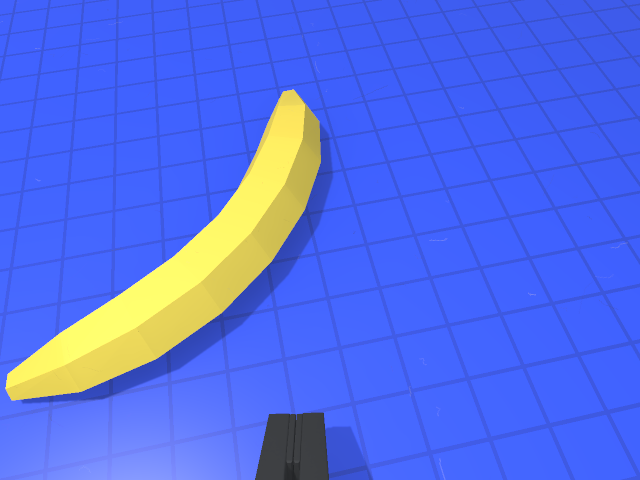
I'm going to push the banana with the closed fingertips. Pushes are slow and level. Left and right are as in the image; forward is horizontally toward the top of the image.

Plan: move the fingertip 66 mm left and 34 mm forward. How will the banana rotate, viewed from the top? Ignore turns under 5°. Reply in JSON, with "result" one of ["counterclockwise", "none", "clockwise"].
{"result": "clockwise"}

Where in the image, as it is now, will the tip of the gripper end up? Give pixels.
[90, 325]

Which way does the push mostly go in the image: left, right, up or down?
left

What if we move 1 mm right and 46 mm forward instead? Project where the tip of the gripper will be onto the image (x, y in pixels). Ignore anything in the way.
[304, 289]

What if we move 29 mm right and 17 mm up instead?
[412, 421]

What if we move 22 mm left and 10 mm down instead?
[225, 445]
